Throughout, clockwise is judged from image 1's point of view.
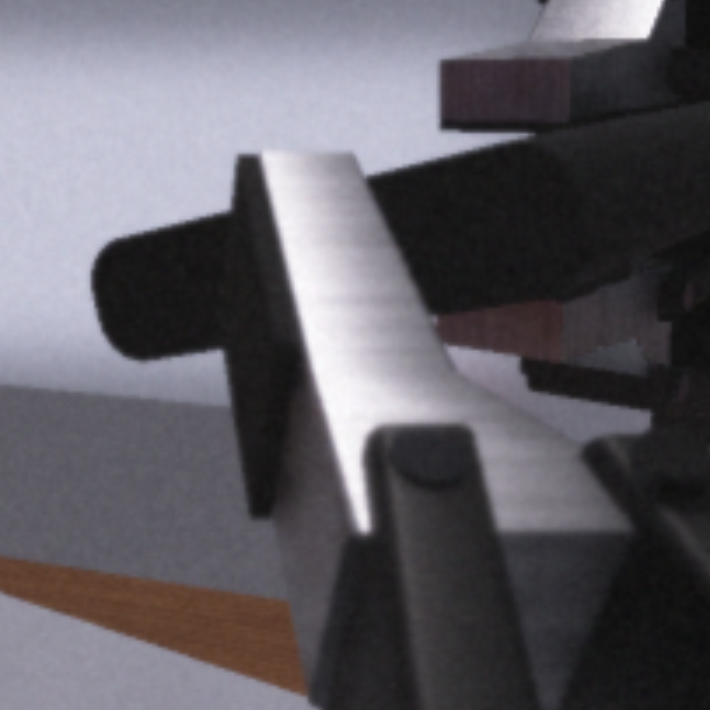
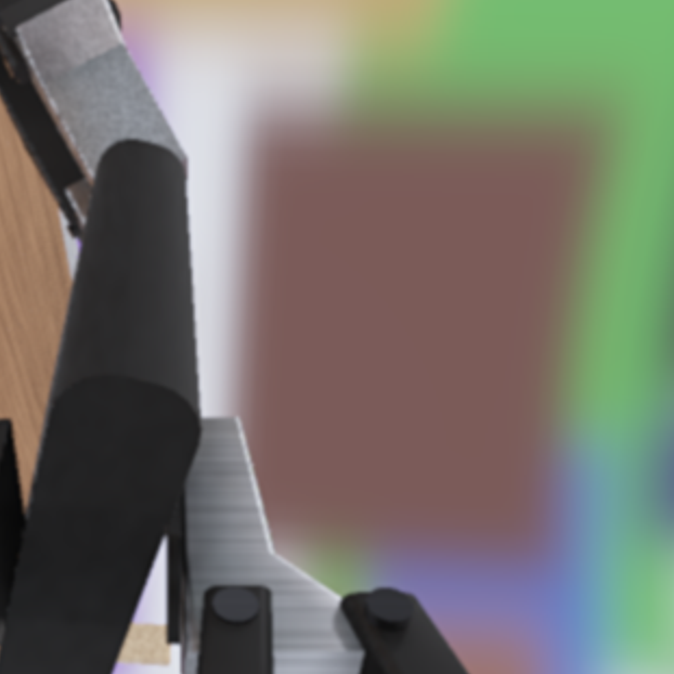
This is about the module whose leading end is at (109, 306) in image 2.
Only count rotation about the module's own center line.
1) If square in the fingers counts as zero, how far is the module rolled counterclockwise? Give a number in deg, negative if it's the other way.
15
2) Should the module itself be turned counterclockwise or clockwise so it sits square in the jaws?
clockwise
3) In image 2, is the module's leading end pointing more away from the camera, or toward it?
away
